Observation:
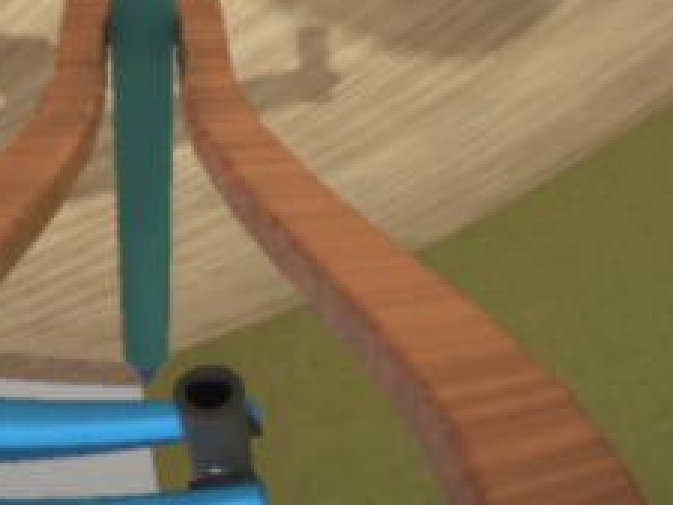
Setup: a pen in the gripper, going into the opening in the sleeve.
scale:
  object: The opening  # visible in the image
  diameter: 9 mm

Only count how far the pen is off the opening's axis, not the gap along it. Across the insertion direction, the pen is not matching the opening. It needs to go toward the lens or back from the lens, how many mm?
Back from the lens, 2.5 mm.

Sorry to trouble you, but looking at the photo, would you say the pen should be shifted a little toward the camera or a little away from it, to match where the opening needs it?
away

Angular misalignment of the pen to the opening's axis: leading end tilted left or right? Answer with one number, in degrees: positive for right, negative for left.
-7

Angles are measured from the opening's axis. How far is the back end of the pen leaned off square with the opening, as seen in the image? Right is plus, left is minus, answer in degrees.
7°

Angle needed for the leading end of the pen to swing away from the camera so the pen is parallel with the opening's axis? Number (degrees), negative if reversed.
-1
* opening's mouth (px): (209, 391)
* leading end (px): (146, 382)
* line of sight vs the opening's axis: 32°
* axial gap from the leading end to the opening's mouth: 11.5 mm
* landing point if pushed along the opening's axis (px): (154, 413)
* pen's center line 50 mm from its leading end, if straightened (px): (96, 191)
